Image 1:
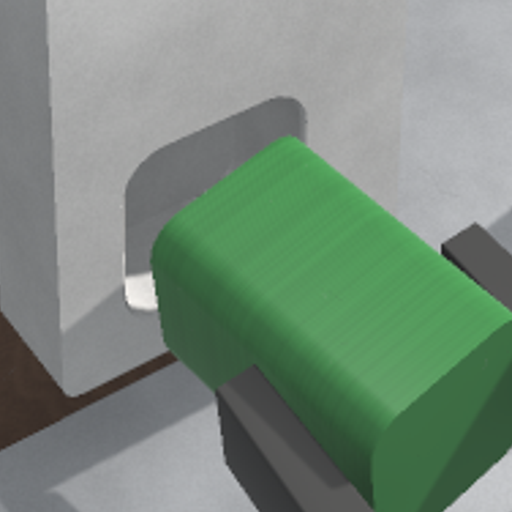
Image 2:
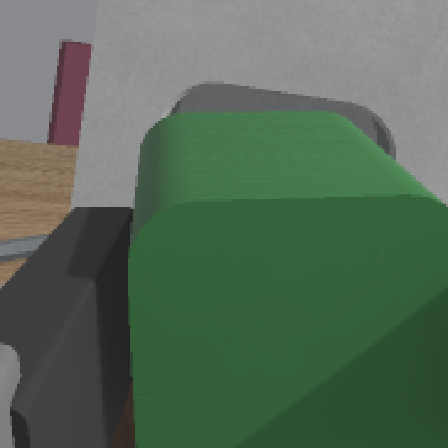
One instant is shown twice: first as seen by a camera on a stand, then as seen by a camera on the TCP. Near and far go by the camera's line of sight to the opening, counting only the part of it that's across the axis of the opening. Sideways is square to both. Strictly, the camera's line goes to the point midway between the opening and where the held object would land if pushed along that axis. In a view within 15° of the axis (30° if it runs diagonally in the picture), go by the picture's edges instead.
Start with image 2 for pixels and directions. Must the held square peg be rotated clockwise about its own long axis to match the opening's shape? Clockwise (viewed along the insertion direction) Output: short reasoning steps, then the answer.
Across its tip, its midline runs from [140, 224] to [363, 218]
Matched to the opening, that would run from [141, 207] to [361, 234]
So it's rolled about 9° counterclockwise
=> yes
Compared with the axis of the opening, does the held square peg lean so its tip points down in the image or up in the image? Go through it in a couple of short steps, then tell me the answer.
Tip at [253, 222]
50 mm back along its center line: [291, 330]
If it were straight, that would be at [245, 307]
The difference has a component of 24.1 px down in the image
At about 7.79 px/mm, that's 24.1 / 7.79 = 3.1 mm
Its back end leans asin(3.1 / 50) = 4° that way, so its tip points up in the image
=> up
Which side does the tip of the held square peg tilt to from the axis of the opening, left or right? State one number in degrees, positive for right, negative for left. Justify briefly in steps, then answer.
Tip at [253, 222]
50 mm back along its center line: [291, 330]
If it were straight, that would be at [245, 307]
The difference has a component of 46.3 px right
At about 8.26 px/mm, that's 46.3 / 8.26 = 5.6 mm
Its back end leans asin(5.6 / 50) = 6° that way, so its tip points left
=> -6
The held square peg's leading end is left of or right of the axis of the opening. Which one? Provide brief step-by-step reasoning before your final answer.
Tip at [253, 222], opening at [267, 210]
Gap along the axis ≈ 9.6 mm
Pushed straight in, it lands at [254, 211]
Its miss has a component of 13.6 px left
Scale that way ≈ 5.55 px/mm
Offset = 13.6 / 5.55 = 2.5 mm
=> left
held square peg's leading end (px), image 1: [233, 243]
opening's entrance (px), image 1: [216, 208]
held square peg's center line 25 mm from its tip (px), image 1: [320, 320]
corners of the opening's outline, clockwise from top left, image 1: [124, 166], [304, 86], [300, 245], [128, 330]
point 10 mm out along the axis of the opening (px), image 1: [245, 238]
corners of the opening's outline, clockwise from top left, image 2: [170, 79], [399, 114], [361, 333], [140, 300]
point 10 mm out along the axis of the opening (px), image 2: [267, 221]
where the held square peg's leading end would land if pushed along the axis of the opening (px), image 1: [206, 215]
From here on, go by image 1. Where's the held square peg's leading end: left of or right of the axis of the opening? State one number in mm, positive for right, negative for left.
-2.3
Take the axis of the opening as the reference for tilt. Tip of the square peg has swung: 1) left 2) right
1
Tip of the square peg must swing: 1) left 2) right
2
